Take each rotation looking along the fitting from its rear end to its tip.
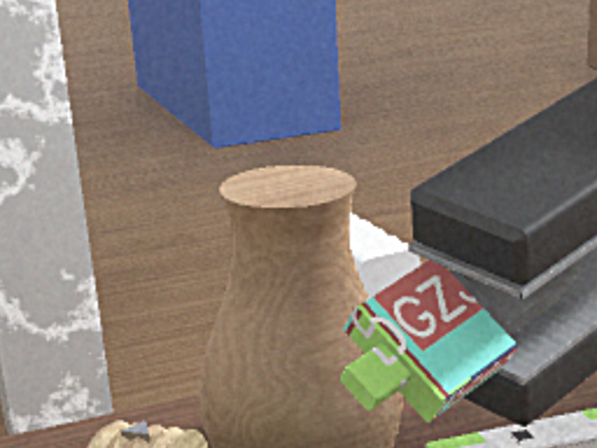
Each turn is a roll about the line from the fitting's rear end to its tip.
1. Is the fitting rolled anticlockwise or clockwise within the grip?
Anticlockwise
